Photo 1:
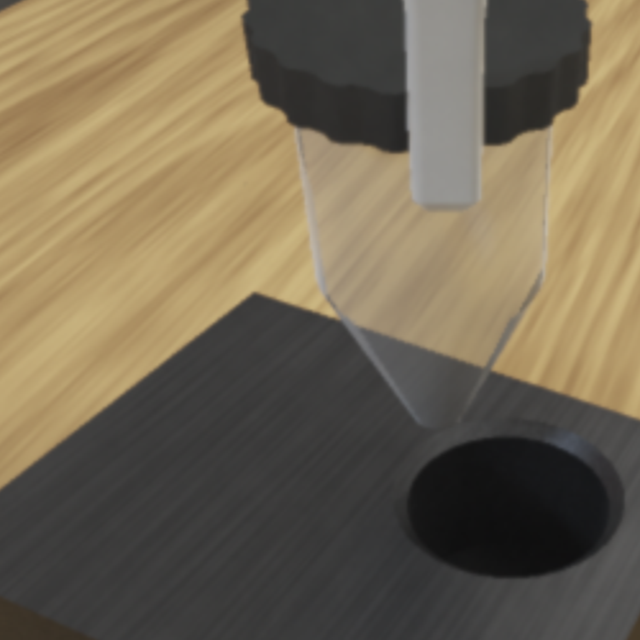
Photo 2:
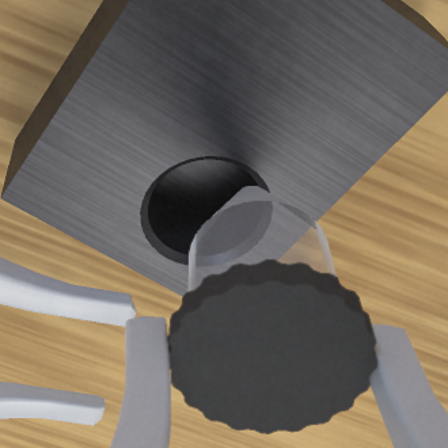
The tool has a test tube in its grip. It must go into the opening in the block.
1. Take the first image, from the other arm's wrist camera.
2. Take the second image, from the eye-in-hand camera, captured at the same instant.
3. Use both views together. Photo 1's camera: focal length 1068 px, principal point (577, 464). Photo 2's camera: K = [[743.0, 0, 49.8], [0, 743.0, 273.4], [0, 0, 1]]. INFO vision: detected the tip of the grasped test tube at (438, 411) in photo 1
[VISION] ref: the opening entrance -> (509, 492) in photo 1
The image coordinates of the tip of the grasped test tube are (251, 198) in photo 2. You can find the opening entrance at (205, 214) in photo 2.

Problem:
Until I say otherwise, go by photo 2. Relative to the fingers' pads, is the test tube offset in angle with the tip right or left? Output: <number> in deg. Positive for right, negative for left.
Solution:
5
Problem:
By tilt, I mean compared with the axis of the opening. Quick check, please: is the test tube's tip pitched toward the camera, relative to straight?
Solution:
No
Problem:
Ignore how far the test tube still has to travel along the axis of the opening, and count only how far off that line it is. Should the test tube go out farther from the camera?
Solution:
Yes
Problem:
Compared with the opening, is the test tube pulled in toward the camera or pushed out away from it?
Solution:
Pulled in
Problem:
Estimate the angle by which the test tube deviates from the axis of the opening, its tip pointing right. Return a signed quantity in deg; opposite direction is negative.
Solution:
4
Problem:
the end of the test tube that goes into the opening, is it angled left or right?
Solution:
right
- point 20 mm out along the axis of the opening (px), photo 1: (514, 380)
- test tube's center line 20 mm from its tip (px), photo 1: (433, 300)
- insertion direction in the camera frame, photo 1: [-0.07, 0.74, 0.67]
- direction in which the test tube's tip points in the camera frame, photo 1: [-0.06, 0.68, 0.73]
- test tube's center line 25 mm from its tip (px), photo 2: (257, 258)
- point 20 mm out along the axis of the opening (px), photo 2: (213, 260)
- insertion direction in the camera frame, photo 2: [0.08, -0.60, 0.79]
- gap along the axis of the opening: 7.8 mm
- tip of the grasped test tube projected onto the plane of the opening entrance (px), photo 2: (246, 182)
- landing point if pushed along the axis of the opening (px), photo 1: (439, 452)
